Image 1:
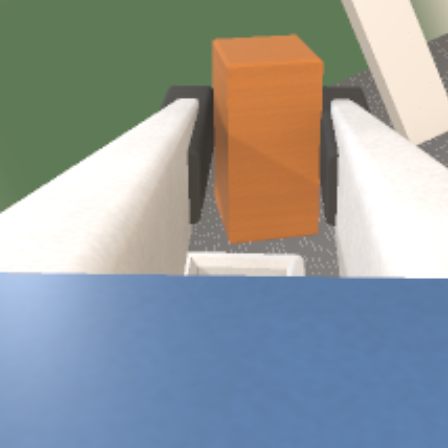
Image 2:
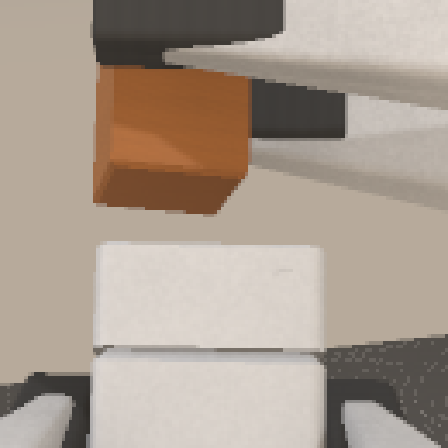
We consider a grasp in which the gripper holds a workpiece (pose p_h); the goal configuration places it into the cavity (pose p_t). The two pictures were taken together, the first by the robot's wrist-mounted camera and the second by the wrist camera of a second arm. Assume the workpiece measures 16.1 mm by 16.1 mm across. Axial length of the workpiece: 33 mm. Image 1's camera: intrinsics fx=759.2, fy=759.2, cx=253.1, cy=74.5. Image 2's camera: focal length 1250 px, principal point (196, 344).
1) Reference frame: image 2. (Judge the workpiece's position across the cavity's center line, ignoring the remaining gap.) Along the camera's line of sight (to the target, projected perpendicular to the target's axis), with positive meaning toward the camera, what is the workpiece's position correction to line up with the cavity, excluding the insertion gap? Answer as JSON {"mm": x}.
{"mm": 4.4}
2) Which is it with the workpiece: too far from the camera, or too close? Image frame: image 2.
Too far from the camera, 4.4 mm.
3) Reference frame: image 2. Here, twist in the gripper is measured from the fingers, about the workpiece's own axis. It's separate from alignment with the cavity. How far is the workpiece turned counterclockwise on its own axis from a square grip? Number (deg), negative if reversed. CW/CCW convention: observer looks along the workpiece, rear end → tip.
13
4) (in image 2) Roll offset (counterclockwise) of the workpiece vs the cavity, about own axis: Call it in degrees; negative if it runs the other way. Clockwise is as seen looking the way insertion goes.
13
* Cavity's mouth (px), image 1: (240, 287)
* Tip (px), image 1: (264, 219)
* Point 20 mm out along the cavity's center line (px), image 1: (241, 189)
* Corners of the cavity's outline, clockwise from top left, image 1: (197, 260), (287, 262), (288, 318), (187, 315)
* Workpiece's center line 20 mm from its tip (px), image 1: (264, 119)
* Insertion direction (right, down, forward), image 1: [-0.02, 0.95, 0.31]
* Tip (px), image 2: (167, 192)
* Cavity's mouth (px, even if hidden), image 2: (211, 273)
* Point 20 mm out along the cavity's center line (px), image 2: (214, 111)
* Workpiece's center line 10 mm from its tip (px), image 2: (169, 114)
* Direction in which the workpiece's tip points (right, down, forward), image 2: [-0.02, 0.98, -0.20]
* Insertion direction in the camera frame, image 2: [-0.02, 0.98, -0.21]
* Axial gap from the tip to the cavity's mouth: 11.2 mm
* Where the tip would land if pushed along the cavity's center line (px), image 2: (164, 282)
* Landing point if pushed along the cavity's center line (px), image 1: (263, 271)
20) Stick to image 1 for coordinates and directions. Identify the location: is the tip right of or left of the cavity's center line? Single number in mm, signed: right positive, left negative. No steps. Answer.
4.3
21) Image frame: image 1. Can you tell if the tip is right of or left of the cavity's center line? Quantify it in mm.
4.3 mm right
